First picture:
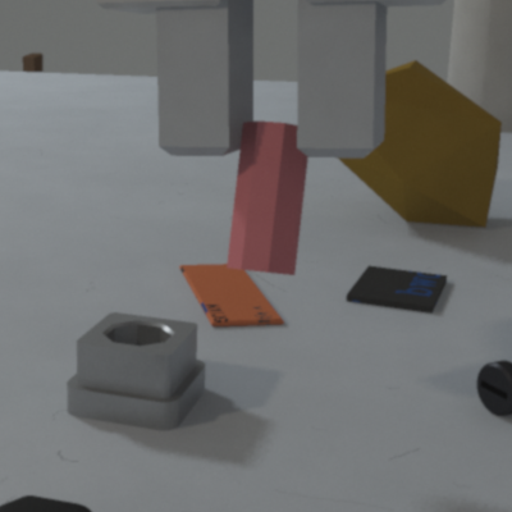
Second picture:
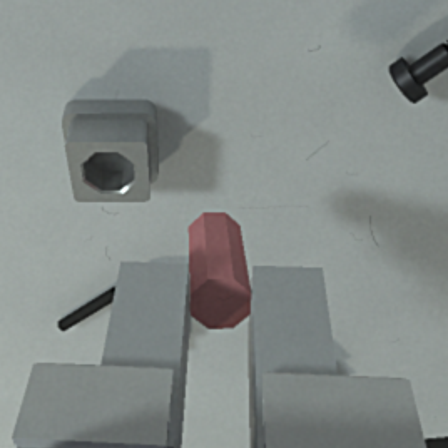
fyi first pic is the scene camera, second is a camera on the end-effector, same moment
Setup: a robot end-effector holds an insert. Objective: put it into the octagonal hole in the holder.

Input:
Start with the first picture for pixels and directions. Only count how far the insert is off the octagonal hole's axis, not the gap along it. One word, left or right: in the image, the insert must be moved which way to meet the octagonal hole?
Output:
left
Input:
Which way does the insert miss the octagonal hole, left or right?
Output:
right
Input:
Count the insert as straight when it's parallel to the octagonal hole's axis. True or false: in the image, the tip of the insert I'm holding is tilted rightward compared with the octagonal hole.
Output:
False
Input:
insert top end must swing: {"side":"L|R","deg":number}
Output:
{"side":"L","deg":5}
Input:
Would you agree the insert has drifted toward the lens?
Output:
Yes
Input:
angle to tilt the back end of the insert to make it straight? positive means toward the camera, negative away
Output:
+16°
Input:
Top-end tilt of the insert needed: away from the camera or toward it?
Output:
The top end needs tilting 16° toward the camera.
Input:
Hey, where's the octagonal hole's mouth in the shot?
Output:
(138,332)
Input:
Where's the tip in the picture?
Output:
(260,271)
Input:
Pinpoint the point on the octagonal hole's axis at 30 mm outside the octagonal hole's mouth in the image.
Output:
(140,193)
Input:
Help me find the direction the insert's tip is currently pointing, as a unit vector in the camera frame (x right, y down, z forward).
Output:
[-0.11, 0.99, 0.00]
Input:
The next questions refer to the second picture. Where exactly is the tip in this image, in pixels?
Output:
(214,235)
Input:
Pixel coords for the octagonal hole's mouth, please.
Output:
(109,173)
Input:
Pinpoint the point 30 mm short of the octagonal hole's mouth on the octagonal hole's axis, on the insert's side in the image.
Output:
(98,261)
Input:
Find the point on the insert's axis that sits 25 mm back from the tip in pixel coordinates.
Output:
(219,295)
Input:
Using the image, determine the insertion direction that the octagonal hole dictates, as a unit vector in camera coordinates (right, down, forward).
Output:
[0.00, -0.72, 0.70]
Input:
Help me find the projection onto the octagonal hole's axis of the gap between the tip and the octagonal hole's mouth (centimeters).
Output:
1.79 cm
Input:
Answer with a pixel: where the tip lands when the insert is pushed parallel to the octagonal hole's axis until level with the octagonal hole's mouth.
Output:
(211,185)
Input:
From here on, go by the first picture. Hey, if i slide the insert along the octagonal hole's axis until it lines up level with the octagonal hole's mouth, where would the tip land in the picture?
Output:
(256,357)
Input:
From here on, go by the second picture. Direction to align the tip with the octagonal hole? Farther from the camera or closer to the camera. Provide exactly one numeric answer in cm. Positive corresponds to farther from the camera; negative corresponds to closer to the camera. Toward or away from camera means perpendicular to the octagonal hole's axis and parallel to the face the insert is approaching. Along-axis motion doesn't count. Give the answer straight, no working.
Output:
-0.30
